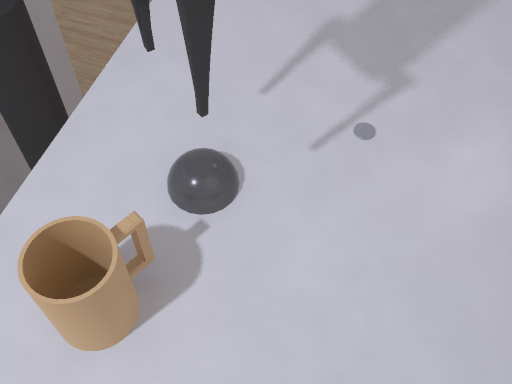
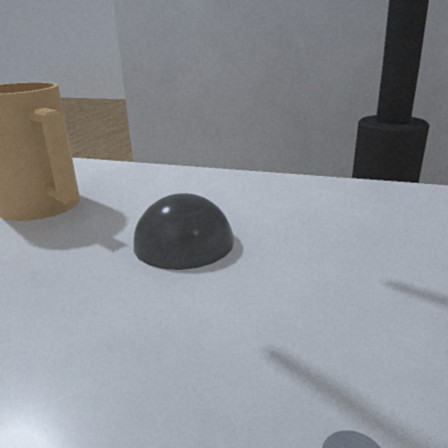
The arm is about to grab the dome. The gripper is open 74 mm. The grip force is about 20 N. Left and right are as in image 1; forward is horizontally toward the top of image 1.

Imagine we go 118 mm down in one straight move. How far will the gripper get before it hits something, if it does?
All the way
